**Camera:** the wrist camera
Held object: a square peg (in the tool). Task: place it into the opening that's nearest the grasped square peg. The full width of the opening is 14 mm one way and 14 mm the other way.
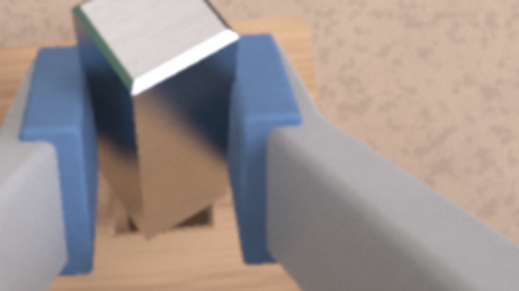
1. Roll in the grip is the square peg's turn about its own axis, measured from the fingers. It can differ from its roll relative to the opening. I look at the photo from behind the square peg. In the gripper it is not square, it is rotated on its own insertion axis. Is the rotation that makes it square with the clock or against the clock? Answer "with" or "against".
with

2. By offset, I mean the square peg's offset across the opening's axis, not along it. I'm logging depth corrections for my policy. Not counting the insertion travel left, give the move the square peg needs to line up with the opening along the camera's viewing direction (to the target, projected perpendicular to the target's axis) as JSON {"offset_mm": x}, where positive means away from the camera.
{"offset_mm": 2.2}

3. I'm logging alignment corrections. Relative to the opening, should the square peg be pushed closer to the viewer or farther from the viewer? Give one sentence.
It should be pushed farther from the viewer.

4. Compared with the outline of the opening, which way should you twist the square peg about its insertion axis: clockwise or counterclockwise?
Twist it clockwise.

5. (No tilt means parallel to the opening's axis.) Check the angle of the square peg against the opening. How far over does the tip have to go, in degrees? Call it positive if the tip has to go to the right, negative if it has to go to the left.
+7°

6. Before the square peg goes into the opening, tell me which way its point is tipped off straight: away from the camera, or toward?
Toward
